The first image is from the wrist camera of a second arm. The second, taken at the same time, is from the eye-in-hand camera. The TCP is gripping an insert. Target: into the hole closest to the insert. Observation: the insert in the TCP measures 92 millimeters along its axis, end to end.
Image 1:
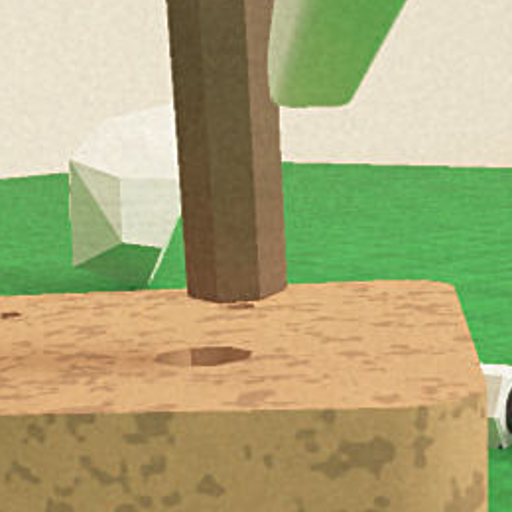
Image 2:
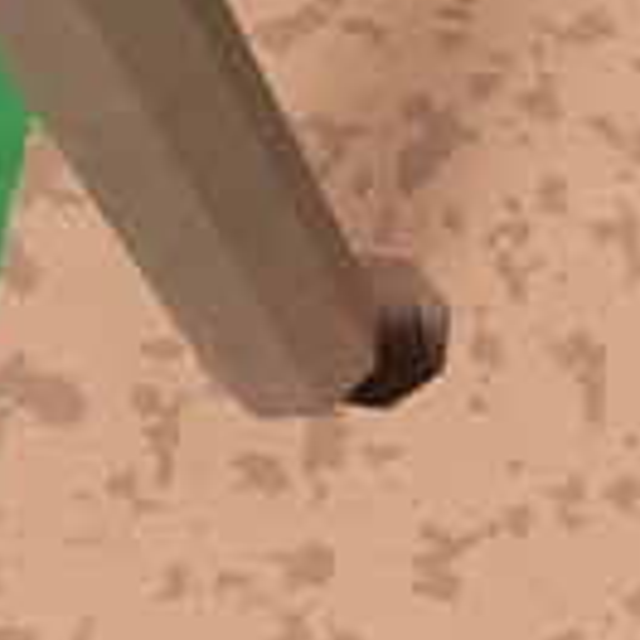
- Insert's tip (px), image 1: (236,289)
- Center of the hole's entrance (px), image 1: (203,356)
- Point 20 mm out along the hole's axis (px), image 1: (193,177)
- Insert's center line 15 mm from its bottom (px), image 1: (227,150)
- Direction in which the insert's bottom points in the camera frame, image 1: [0.10, 0.93, 0.35]
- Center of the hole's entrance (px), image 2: (368,329)
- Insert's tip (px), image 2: (295,341)
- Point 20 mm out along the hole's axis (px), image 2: (346,205)
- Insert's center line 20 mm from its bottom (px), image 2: (217,208)
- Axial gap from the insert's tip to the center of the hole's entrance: 7.9 mm
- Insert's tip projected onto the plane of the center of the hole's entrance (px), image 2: (306,385)
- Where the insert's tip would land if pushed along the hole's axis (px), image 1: (239,361)
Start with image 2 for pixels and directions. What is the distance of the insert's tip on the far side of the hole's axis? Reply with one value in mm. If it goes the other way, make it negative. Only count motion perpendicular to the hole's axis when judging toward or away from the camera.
-3.0
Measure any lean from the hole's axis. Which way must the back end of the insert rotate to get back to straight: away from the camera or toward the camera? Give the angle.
Toward the camera, 3°
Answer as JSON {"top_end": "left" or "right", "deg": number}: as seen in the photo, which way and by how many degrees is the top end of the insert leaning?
{"top_end": "left", "deg": 7}
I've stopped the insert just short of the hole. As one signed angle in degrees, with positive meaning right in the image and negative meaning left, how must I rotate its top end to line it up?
7°
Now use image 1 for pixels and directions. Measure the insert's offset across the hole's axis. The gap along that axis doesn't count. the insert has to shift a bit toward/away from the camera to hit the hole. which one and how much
away, 3.9 mm
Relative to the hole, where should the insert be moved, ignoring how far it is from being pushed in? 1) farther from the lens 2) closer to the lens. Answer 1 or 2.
1
